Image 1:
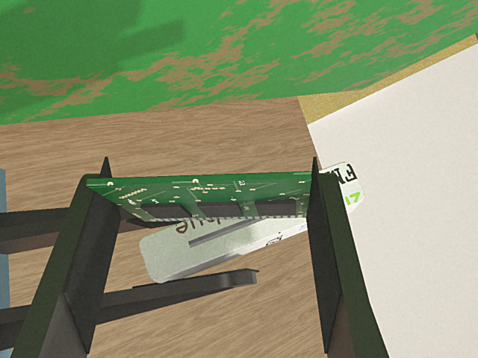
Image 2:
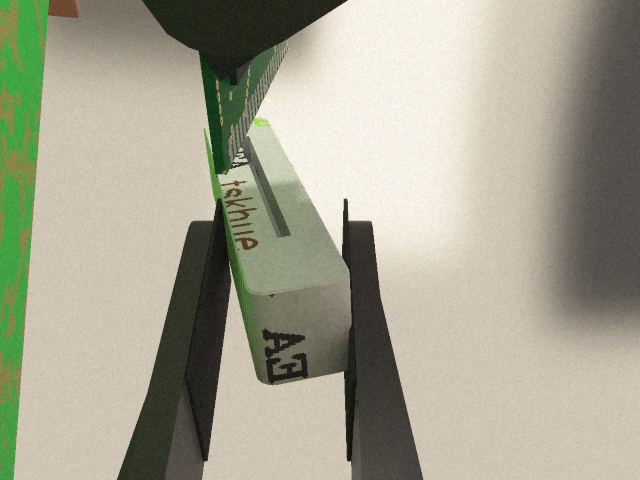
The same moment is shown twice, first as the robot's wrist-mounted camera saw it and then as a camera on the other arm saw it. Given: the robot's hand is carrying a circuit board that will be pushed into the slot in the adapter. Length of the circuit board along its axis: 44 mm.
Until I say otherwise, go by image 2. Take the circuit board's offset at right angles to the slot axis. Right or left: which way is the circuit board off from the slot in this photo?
It's off to the right.

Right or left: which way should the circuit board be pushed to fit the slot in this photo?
It should be pushed to the left.

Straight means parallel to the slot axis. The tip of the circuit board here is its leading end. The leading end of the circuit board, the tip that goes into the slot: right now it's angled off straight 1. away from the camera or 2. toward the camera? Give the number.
1

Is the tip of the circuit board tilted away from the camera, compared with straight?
Yes

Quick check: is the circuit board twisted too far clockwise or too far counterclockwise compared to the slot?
clockwise

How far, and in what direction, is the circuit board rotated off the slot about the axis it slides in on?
21.2 degrees clockwise

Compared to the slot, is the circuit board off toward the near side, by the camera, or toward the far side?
Toward the near side, 11.0 mm.
